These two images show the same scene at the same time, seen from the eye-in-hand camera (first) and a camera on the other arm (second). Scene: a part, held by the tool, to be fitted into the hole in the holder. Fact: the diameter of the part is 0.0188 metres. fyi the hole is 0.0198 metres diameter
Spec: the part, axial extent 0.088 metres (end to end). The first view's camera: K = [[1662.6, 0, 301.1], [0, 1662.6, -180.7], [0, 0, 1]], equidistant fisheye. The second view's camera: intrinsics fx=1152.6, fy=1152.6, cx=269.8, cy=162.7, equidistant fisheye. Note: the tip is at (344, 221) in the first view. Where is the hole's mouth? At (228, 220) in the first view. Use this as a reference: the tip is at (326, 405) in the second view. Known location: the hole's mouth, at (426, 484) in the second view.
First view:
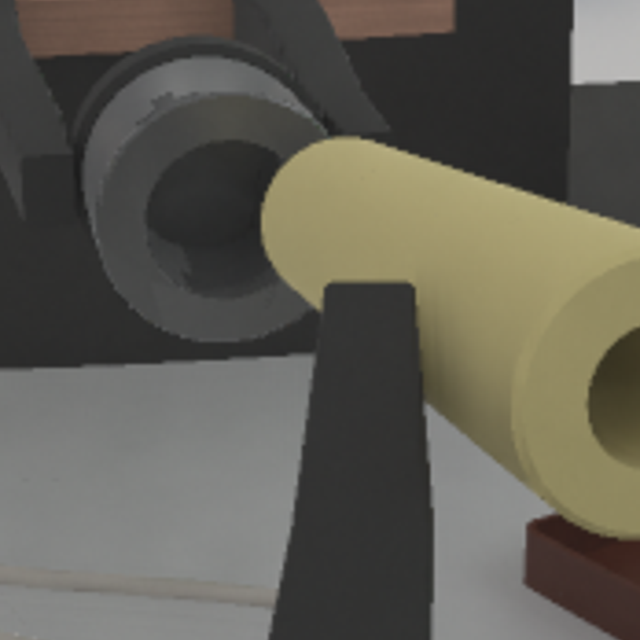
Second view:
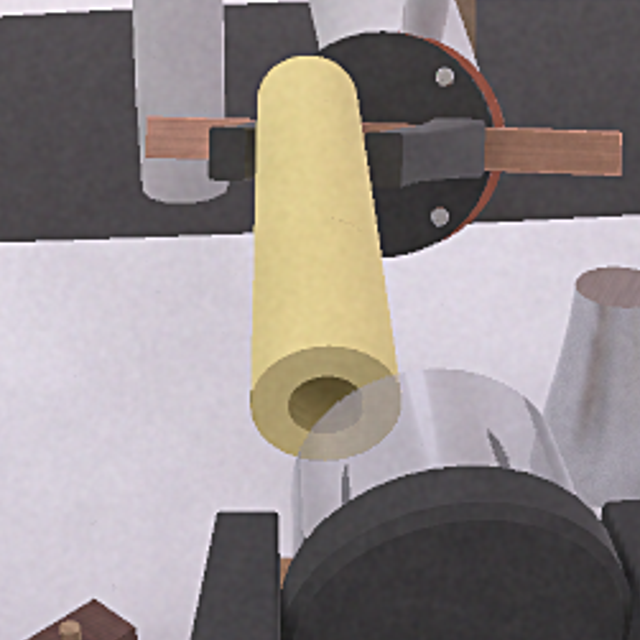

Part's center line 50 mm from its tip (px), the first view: (477, 296)
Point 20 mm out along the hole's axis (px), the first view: (257, 275)
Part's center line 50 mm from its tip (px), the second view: (313, 201)
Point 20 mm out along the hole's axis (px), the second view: (408, 397)
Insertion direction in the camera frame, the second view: [0.00, 0.32, -0.95]
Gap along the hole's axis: 13.1 mm
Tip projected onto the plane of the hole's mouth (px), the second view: (331, 464)
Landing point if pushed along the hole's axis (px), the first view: (320, 189)
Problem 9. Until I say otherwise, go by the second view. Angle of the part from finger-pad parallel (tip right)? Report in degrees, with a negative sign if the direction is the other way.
+11
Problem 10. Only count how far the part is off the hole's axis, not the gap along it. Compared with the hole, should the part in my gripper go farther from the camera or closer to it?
It should go farther from the camera.
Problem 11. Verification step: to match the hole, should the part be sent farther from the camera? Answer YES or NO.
YES
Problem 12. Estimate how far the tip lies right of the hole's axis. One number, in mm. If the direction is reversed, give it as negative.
-10.5
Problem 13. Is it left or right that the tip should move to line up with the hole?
Right
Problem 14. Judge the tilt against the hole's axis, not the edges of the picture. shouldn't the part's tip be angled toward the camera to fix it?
yes
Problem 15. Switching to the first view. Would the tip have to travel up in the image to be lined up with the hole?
No
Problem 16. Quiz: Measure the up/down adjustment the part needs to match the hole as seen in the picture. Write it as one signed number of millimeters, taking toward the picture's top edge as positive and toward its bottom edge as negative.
-3.3 mm
